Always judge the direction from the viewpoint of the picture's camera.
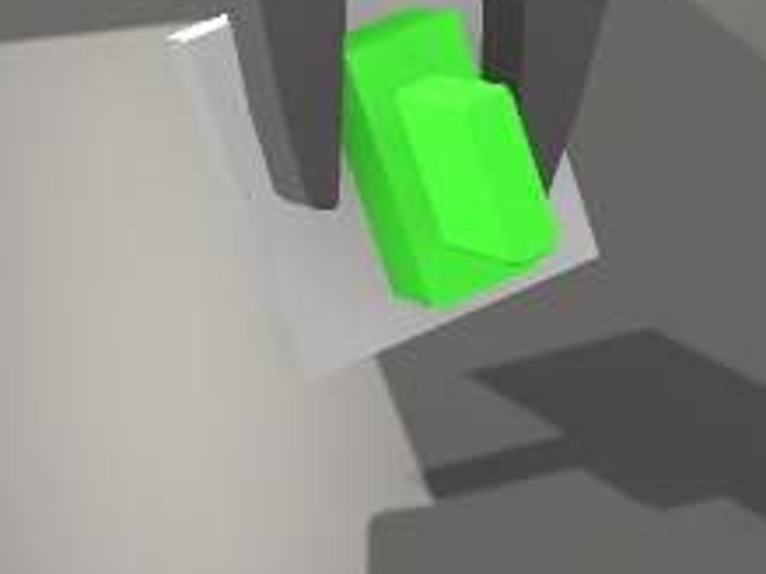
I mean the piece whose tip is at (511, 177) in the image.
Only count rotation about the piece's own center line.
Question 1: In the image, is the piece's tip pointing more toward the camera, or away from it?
toward
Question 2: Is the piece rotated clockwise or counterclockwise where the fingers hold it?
counterclockwise
